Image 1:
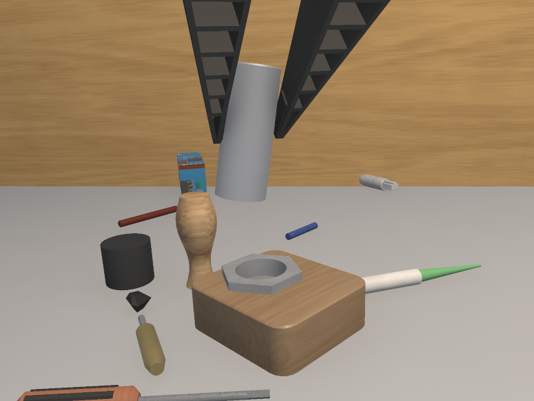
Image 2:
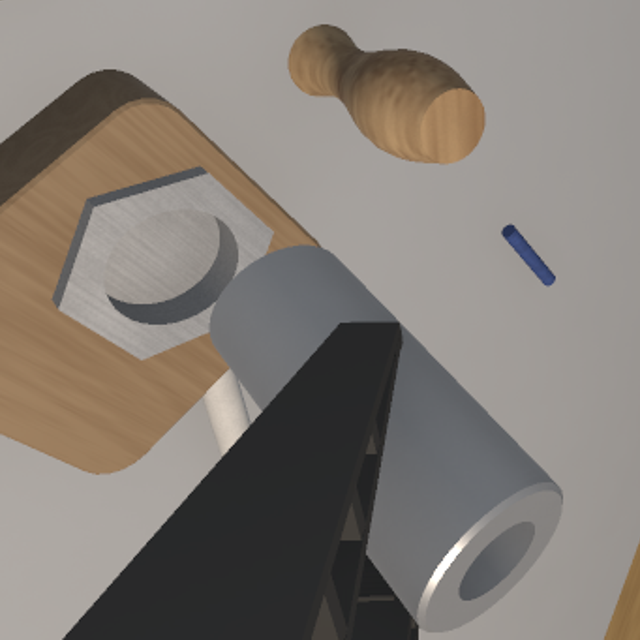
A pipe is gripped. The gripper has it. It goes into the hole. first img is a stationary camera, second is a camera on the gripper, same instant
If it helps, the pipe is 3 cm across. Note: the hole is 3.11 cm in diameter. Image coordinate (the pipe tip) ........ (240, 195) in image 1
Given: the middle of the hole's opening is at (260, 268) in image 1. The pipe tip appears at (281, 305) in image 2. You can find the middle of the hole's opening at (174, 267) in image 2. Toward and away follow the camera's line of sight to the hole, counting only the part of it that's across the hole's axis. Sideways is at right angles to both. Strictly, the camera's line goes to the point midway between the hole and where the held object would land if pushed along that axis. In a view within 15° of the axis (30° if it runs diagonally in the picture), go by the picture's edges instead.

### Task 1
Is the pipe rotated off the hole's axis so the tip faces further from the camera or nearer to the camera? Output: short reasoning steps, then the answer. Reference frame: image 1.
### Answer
If it were straight, the pipe would be seen about 75° from end-on
It's seen about 77° from end-on
Its rear end leans 77 - 75 = 2° further from the camera, so its tip points nearer to the camera
=> nearer
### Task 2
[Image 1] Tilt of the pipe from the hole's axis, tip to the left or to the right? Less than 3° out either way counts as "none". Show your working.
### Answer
Tip at (240, 195)
50 mm back along its center line: (249, 109)
If it were straight, that would be at (235, 109)
The difference has a component of 14.3 px to the right
At about 1.78 px/mm, that's 14.3 / 1.78 = 8.0 mm
Its rear end leans asin(8.0 / 50) = 9° that way, so its tip points to the left
=> left
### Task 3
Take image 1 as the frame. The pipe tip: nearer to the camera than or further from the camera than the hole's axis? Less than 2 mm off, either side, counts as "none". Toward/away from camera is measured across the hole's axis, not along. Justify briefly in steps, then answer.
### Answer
Image 1: tip at (240, 195), hole at (260, 268)
Image 2: tip at (281, 305), hole at (174, 267)
Let g be the gap along the axis, d the offset away from image 1's camera, and s the offset to the right in image 1
s ≈ -9.9 mm
In image 1 it looks 42.9 mm out along the axis: 0.92 g + 0.4 d + 0.01 s = 42.9
In image 2 it looks 10.3 mm across the axis (right is positive): 0.84 d - 0.54 s = 10.3
Solving: g = 44.2 mm, d = 5.9 mm
=> further
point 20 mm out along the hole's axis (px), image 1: (259, 237)
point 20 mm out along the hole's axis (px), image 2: (207, 303)
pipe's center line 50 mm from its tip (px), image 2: (414, 461)
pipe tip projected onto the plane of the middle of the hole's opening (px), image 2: (199, 227)
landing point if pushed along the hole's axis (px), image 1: (244, 265)
